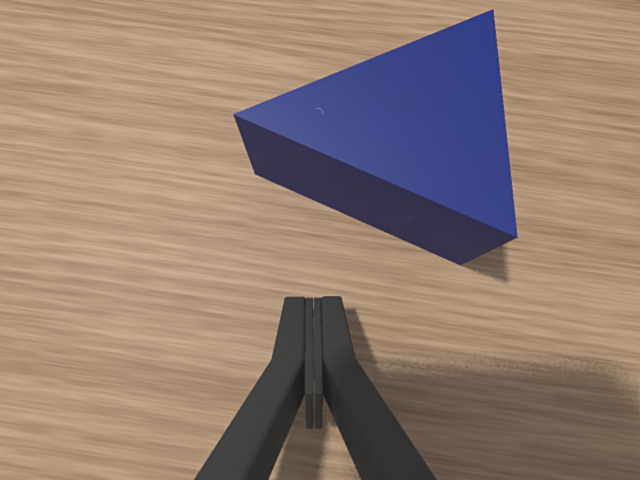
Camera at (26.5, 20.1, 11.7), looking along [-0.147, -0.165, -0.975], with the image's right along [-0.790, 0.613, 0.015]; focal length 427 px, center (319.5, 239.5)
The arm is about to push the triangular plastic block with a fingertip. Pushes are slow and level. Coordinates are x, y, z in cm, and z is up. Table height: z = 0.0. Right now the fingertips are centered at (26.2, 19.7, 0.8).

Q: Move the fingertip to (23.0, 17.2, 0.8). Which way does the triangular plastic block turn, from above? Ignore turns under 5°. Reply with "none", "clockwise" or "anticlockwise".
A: clockwise
